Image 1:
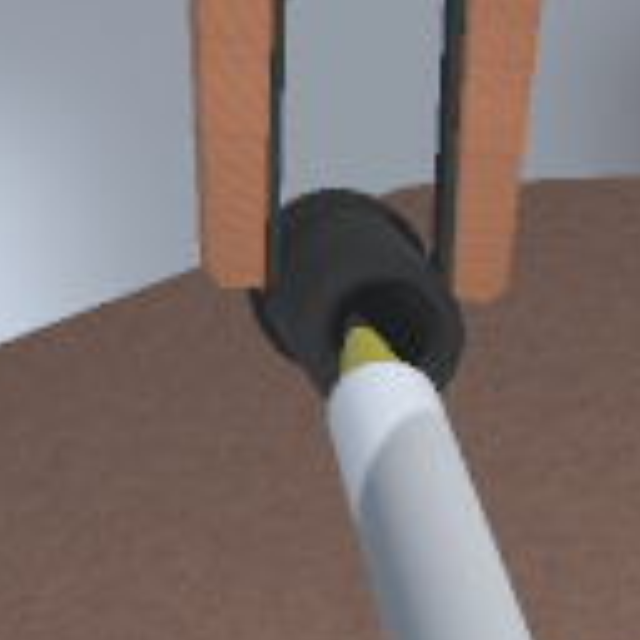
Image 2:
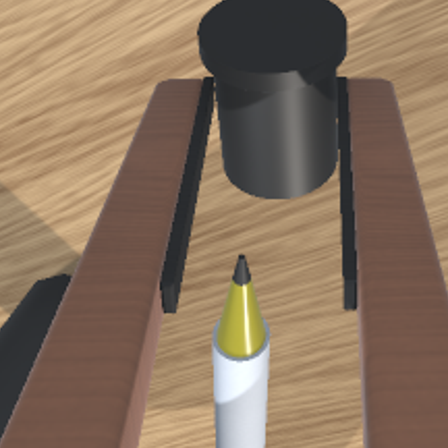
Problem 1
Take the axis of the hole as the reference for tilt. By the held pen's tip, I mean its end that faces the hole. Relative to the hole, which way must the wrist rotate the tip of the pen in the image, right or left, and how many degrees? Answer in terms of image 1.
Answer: Left, 5 degrees
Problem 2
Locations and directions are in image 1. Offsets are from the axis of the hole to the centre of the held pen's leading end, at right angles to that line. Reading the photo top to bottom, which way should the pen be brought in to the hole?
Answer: Toward the bottom
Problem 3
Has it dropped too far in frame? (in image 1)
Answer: No
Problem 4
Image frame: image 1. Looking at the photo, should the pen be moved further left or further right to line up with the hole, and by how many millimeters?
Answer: Further right, 5.6 mm
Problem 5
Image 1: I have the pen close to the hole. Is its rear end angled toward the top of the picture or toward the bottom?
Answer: Bottom
